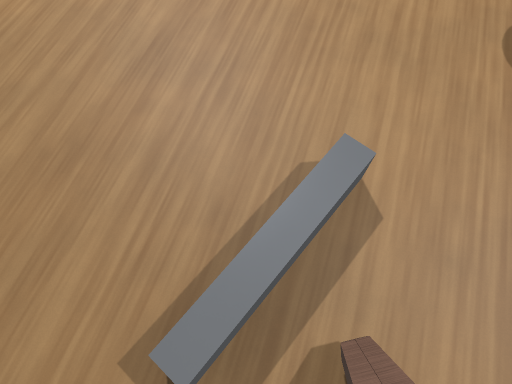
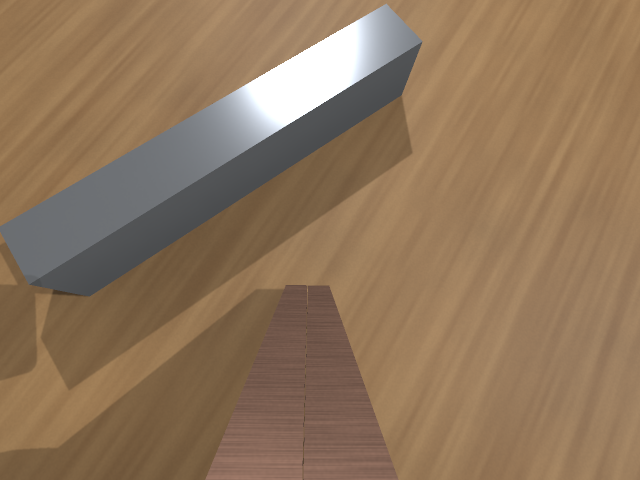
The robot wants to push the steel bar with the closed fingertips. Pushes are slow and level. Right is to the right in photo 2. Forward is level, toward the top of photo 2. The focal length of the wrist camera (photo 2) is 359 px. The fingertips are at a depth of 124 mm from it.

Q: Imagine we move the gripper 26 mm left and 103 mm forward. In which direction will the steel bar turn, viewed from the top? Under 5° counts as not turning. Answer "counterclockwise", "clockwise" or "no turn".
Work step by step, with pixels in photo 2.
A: The push goes from [307, 295] to [248, 46].
In photo 2, it goes mostly up.
The center of mass is at [239, 148]. Projected to the push's height, it's at [242, 154].
The push's line passes right of the center of mass.
Pushing up, right of the center of mass, turns it counterclockwise.
Answer: counterclockwise
